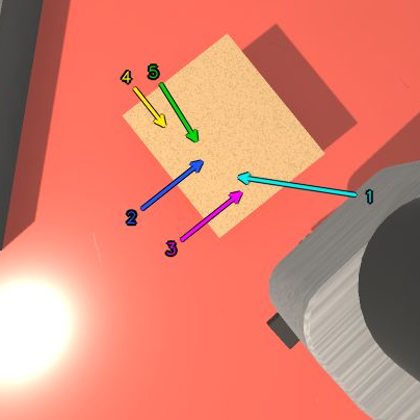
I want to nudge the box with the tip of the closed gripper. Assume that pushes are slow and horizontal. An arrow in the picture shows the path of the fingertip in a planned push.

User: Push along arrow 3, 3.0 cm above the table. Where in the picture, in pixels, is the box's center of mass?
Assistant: [219, 143]

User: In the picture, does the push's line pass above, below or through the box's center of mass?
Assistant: Below it

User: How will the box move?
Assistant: It slides, and turns counterclockwise by about 30° (seen from above).
